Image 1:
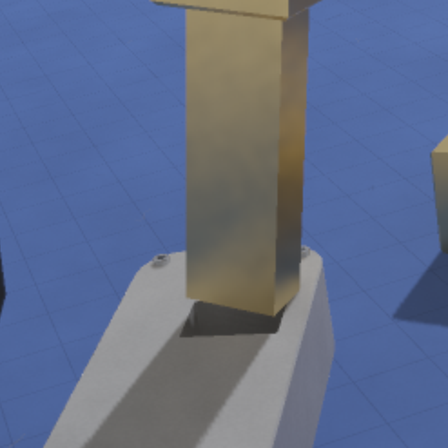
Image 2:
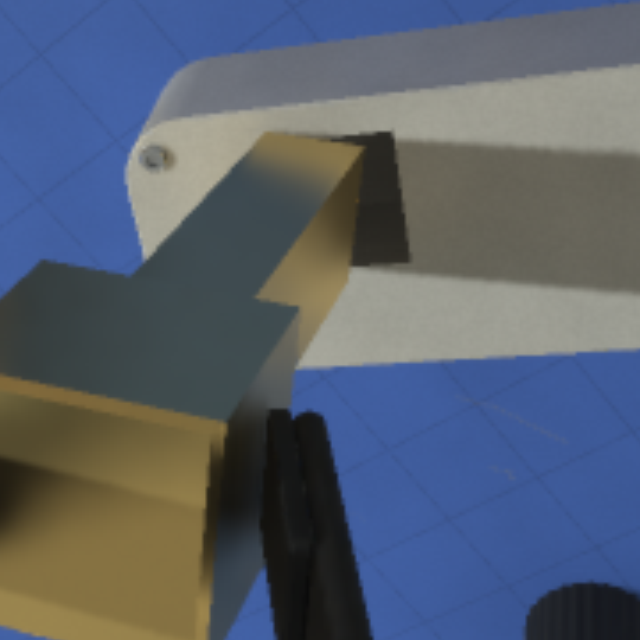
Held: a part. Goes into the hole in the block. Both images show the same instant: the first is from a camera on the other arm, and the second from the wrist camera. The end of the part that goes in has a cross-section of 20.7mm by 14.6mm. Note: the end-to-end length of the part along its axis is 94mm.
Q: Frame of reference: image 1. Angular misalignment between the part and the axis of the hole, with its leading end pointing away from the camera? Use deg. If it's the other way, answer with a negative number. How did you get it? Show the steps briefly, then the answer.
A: If it were straight, the part would be seen about 62° from end-on
It's seen about 65° from end-on
Its rear end leans 65 - 62 = 3° away from the camera, so its leading end points towards the camera
Final answer: -3
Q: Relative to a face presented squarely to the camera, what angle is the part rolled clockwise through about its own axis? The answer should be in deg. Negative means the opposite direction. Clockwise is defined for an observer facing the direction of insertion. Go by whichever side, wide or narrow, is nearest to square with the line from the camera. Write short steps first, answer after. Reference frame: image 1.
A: Across its leading end, its midline runs from [200, 284] to [287, 302]
Square to the camera, that would run from [195, 292] to [290, 294]
So it's rolled about 24° clockwise
Final answer: 24
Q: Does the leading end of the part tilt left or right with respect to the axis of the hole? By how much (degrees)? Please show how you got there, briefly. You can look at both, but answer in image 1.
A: Leading end at [243, 293]
50 mm back along its center line: [247, 72]
If it were straight, that would be at [204, 78]
The difference has a component of 43.3 px right
At about 4.92 px/mm, that's 43.3 / 4.92 = 8.8 mm
Its rear end leans asin(8.8 / 50) = 10° that way, so its leading end points left
Final answer: 10 deg left
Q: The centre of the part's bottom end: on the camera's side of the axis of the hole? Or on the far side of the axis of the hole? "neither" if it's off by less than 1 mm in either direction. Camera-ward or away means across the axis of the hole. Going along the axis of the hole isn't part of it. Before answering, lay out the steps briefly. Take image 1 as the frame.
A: Image 1: leading end at [243, 293], hole at [234, 316]
Image 2: leading end at [307, 207], hole at [349, 203]
Let g be the gap along the axis, d the offset away from image 1's camera, and s the offset to the right in image 1
s ≈ 2.7 mm
In image 1 it looks 4.6 mm out along the axis: 0.88 g + 0.48 d = 4.6
In image 2 it looks -5.8 mm across the axis (right is positive): -0.8 d - 0.6 s = -5.8
Solving: g = 2.4 mm, d = 5.2 mm
Final answer: Far side
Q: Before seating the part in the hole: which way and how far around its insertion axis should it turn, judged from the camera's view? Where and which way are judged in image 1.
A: counterclockwise 13°
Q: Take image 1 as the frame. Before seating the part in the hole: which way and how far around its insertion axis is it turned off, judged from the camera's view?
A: clockwise 13°
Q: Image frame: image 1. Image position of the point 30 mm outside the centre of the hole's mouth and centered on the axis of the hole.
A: [211, 191]
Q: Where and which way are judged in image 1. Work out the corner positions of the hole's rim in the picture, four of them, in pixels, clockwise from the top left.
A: [194, 301], [288, 296], [277, 333], [178, 337]
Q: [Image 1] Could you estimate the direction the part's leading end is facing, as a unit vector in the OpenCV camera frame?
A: [-0.02, 0.93, 0.37]
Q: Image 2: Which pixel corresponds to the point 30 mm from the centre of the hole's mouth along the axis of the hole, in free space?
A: [322, 310]
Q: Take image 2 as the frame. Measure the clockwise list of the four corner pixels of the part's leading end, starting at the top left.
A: [265, 131], [365, 146], [348, 280], [253, 264]
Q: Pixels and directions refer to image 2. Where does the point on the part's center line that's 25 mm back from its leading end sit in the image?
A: [261, 268]
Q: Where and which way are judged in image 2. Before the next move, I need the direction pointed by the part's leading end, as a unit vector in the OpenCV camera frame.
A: [0.36, -0.45, 0.82]
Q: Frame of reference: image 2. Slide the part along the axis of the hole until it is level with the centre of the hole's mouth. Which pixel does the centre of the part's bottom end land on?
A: [310, 199]
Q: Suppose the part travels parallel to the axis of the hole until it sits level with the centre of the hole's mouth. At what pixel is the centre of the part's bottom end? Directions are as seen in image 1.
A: [244, 303]
